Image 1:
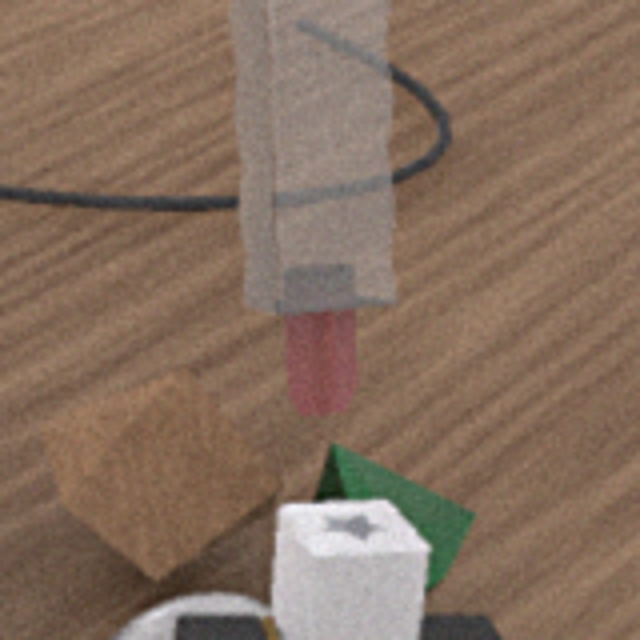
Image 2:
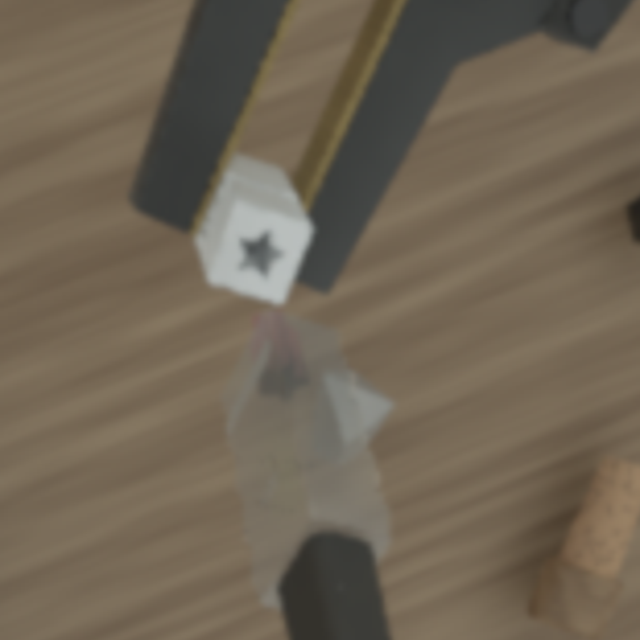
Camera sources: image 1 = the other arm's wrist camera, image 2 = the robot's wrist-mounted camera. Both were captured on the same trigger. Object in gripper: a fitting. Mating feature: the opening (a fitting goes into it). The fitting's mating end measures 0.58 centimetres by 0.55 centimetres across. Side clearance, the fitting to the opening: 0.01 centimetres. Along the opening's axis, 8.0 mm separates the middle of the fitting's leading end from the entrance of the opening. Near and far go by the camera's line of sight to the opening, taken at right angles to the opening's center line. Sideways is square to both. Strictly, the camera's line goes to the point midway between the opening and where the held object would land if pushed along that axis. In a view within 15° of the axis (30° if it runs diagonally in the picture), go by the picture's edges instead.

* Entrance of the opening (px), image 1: (352, 523)
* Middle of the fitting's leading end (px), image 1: (320, 412)
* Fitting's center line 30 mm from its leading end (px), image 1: (307, 27)
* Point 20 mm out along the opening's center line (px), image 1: (376, 281)
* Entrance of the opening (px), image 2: (260, 255)
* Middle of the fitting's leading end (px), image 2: (269, 322)
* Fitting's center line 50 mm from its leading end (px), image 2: (336, 624)
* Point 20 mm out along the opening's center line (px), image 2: (286, 318)
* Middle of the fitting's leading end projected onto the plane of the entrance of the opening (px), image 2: (260, 297)
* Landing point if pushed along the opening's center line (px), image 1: (312, 503)
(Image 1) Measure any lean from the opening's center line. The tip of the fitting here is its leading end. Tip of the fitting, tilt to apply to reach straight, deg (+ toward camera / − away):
-10°
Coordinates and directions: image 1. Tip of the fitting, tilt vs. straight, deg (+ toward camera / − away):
10°
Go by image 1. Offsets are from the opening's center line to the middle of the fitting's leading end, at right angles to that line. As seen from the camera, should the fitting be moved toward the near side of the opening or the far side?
near
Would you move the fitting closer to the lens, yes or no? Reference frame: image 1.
Yes
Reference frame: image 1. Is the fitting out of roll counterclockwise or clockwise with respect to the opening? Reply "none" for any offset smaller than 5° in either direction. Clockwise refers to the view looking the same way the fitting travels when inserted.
none
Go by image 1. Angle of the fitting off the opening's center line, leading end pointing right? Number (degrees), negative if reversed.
7
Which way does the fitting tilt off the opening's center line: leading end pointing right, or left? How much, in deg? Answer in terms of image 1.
Right, 7°
